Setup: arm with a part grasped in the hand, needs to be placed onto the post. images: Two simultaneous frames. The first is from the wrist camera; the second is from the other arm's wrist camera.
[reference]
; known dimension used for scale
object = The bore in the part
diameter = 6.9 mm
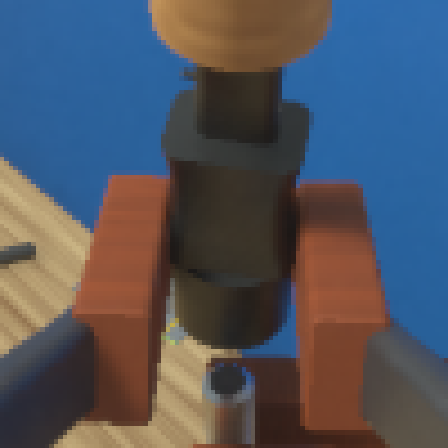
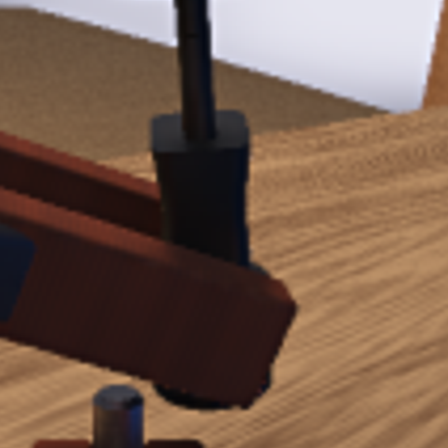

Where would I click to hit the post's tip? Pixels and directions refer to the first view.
(227, 380)

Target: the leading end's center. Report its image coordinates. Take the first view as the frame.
(231, 304)

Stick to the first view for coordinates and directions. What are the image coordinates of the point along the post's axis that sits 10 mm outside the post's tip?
(223, 330)

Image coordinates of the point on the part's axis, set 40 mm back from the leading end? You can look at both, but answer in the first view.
(238, 86)

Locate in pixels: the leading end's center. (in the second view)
(212, 381)

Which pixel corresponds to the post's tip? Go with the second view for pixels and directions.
(118, 392)

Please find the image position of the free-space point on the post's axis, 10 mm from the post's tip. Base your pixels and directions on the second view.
(118, 319)

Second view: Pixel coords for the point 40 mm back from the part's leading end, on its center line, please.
(195, 73)

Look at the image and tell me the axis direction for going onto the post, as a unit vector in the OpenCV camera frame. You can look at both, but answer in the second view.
[0.00, 0.94, 0.33]

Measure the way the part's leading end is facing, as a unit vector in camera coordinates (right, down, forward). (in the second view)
[0.08, 0.92, 0.39]

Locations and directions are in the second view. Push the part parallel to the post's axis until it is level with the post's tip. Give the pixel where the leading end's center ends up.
(212, 388)

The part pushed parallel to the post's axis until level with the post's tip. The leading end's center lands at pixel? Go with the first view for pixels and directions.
(231, 308)

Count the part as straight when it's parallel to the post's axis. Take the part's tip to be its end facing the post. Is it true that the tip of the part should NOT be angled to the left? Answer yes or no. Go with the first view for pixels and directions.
yes

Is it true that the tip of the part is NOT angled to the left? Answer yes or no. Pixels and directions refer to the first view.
no

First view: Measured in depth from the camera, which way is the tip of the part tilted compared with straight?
Away from the camera

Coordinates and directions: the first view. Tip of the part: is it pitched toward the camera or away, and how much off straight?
Away, 5°

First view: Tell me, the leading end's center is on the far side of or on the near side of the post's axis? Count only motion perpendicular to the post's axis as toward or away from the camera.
far side

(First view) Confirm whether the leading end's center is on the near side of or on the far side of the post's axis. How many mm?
far side, 12.0 mm

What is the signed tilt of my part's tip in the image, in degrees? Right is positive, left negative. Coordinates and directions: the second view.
4°

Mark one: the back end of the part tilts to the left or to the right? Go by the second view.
left
